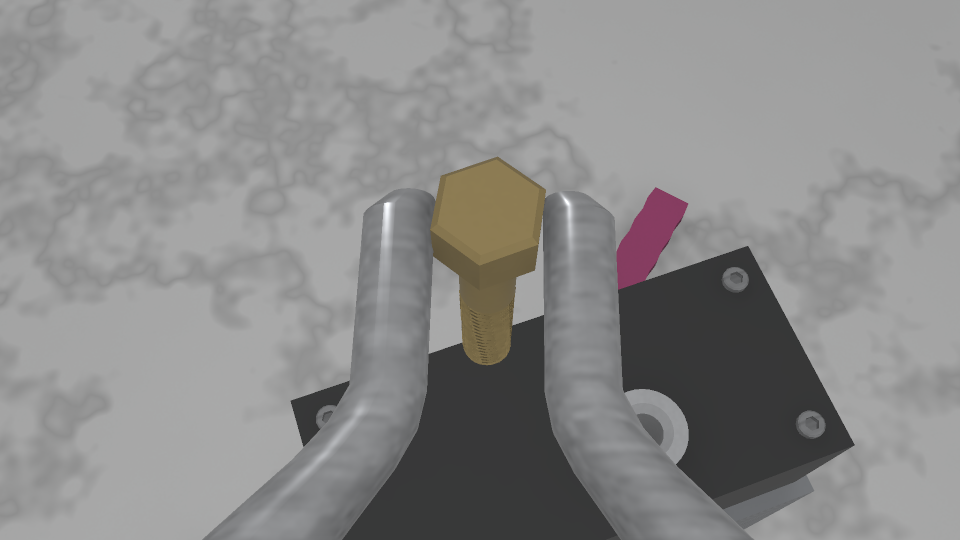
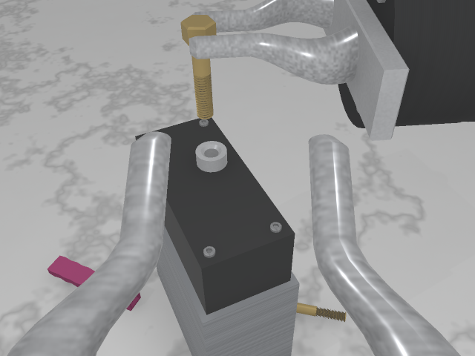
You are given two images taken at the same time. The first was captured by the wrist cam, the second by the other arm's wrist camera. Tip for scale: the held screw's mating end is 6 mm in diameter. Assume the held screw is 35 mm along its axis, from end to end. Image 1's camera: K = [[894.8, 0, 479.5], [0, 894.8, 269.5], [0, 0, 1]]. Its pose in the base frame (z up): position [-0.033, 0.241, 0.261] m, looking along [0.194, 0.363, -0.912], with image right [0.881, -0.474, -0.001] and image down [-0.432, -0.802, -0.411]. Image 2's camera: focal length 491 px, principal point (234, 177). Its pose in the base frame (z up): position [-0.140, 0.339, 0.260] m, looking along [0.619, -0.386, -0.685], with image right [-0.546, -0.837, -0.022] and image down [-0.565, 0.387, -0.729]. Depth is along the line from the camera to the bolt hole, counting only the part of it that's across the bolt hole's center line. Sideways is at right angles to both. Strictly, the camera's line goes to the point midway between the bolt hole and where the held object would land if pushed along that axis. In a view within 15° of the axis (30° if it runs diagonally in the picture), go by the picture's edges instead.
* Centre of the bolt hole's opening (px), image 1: (645, 430)
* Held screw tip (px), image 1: (486, 343)
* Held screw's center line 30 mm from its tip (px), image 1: (488, 231)
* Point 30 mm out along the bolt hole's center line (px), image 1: (684, 373)
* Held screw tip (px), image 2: (205, 114)
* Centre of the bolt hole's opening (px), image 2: (211, 150)
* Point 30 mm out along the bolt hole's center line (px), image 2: (207, 93)
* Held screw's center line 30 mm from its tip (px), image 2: (199, 35)
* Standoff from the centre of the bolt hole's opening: 38.2 mm
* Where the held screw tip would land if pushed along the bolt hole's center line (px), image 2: (211, 191)
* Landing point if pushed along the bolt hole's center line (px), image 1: (485, 423)
